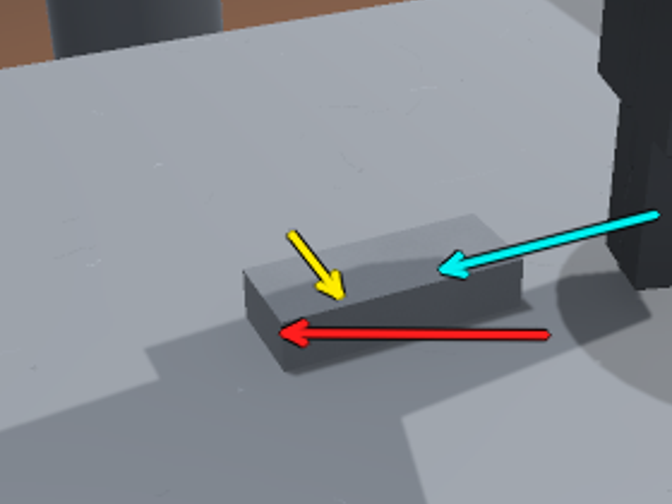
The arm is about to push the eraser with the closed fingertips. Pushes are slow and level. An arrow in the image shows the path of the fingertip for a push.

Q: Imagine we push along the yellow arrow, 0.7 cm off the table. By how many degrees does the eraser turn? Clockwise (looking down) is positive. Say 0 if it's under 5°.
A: -36
